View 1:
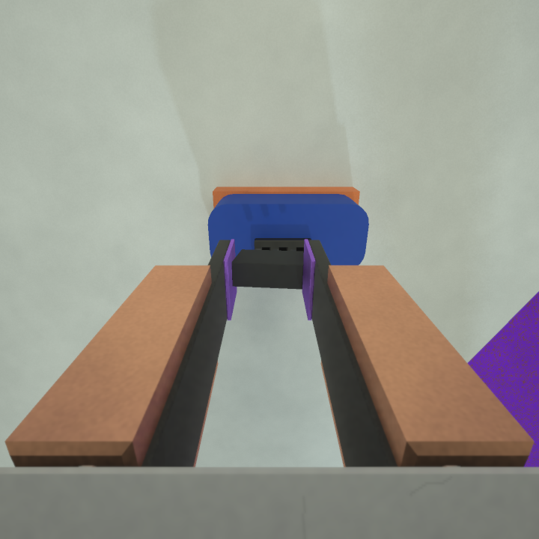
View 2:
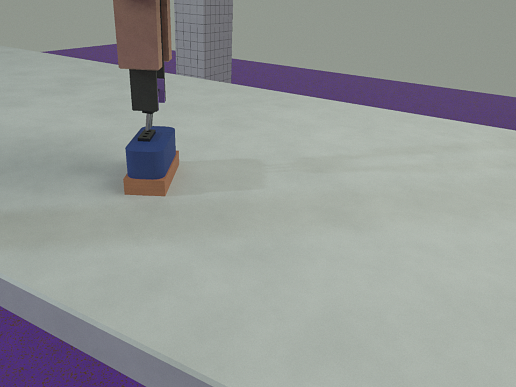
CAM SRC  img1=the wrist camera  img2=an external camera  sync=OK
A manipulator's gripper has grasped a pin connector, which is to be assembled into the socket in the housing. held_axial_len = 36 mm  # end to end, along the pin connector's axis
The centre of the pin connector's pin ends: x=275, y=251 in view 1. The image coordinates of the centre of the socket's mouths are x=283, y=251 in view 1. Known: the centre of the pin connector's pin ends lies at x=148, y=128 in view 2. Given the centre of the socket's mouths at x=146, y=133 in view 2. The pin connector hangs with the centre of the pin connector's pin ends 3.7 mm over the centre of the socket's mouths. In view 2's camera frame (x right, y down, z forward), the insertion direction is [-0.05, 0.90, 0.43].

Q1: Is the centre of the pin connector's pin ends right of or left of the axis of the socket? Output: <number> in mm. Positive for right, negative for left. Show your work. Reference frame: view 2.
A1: Tip at x=148, y=128, socket at x=146, y=133
Gap along the axis ≈ 3.7 mm
Pushed straight in, it lands at x=149, y=132
Its miss has a component of 2.4 px right
Scale that way ≈ 1.11 px/mm
Offset = 2.4 / 1.11 = 2.2 mm
Answer: 2.2

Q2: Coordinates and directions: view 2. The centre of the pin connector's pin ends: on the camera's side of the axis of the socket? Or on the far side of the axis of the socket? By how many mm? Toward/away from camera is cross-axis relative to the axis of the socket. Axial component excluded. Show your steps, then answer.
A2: View 2: tip at x=148, y=128, socket at x=146, y=133
View 1: tip at x=275, y=251, socket at x=283, y=251
Let g be the gap along the axis, d the offset away from view 2's camera, and s the offset to the right in view 2
s ≈ 2.1 mm
In view 2 it looks 4.5 mm out along the axis: 0.95 g + 0.3 d = 4.5
In view 1 it looks -3.3 mm across the axis (right is positive): -0.99 d - 0.11 s = -3.3
Solving: g = 3.8 mm, d = 3.1 mm
Answer: Far side, 3.1 mm

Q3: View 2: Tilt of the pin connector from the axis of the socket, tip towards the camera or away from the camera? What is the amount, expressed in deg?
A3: Towards, 5°

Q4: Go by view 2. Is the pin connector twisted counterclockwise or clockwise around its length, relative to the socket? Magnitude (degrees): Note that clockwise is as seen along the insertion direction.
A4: 0°

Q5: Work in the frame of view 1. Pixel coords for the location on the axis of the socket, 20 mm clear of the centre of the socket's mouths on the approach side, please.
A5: x=285, y=268

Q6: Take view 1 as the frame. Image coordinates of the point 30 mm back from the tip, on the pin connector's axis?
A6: x=268, y=271

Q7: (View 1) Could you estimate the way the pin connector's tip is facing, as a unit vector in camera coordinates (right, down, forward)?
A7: [0.11, -0.29, 0.95]

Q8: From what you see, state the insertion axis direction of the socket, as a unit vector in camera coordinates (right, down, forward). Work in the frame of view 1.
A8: [0.00, -0.40, 0.92]

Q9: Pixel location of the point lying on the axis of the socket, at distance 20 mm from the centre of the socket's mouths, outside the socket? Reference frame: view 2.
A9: x=145, y=112

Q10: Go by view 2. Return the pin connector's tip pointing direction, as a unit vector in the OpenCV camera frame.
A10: [-0.15, 0.93, 0.33]

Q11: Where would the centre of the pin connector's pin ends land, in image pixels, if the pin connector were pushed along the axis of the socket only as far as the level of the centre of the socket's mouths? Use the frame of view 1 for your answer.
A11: x=275, y=248
